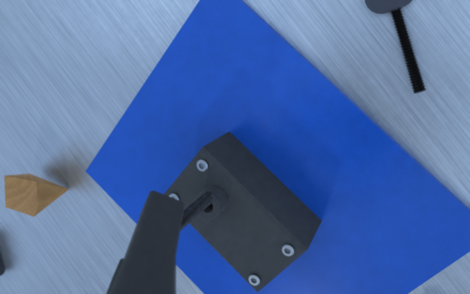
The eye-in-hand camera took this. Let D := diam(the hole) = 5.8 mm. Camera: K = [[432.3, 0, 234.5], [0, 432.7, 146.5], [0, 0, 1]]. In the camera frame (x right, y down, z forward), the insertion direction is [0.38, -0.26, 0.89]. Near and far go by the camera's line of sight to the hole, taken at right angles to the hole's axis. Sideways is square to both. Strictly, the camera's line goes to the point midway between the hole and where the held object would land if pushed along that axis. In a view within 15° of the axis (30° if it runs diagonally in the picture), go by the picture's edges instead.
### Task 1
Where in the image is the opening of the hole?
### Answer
(206, 206)
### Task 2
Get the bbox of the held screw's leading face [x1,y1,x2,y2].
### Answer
[204, 191, 215, 202]
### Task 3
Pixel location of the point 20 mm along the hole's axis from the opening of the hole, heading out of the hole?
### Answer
(182, 226)
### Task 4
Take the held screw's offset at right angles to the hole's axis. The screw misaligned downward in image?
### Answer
No
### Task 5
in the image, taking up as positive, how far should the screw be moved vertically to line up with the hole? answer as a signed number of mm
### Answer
-2 mm
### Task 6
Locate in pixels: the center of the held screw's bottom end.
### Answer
(209, 196)
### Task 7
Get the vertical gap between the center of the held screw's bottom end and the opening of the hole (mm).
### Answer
3
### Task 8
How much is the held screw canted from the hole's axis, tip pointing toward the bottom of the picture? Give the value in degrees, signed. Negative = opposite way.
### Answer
-1
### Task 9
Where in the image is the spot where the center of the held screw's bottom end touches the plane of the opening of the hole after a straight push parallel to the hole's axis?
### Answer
(213, 193)
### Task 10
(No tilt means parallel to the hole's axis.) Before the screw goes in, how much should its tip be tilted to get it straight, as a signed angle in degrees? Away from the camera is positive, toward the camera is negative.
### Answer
+3°
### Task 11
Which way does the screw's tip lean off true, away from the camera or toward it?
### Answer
Toward
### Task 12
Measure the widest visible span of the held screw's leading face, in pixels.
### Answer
12
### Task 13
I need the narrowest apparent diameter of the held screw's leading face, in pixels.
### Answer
10
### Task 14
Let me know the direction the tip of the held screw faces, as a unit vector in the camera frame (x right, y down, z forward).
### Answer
[0.41, -0.30, 0.86]
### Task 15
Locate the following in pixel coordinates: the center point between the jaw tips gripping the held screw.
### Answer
(147, 241)
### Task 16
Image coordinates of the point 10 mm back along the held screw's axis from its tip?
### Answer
(197, 207)
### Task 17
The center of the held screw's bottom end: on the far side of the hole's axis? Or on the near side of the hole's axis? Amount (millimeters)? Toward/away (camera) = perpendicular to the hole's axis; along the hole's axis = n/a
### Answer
7 mm to the near side
